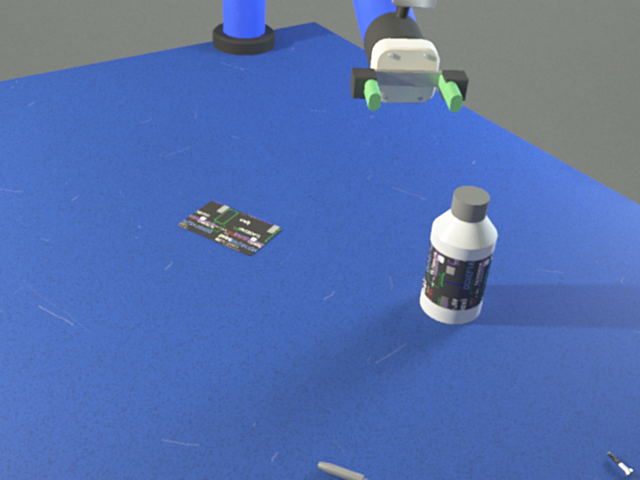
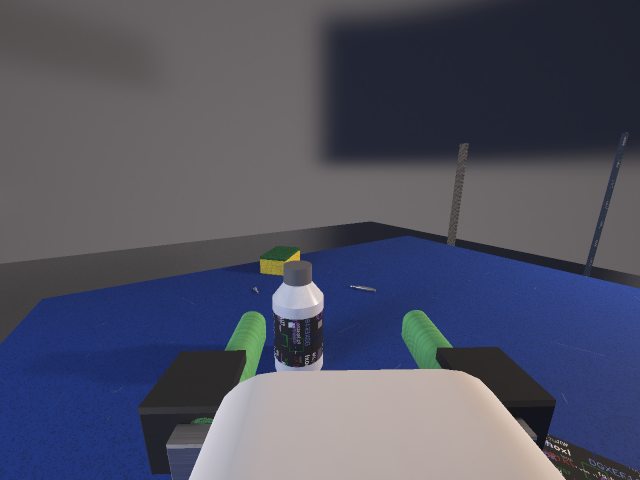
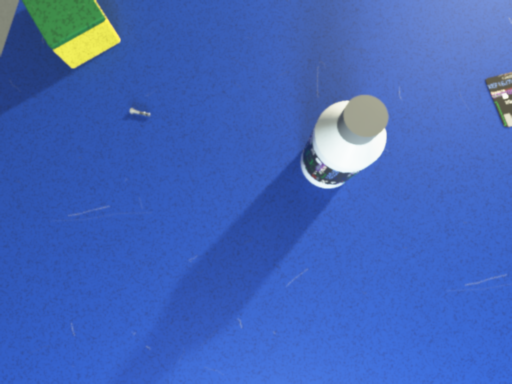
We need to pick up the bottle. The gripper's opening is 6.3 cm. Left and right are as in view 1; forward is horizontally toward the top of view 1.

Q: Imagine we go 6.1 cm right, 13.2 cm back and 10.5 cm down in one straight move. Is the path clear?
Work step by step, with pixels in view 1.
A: Path of the gripper's tip: (415, 102) to (487, 288)
Height above the table: 12.6 cm to 2.1 cm
After 14.5 cm, a finger hits the bottle at (435, 253).
Answer: No.
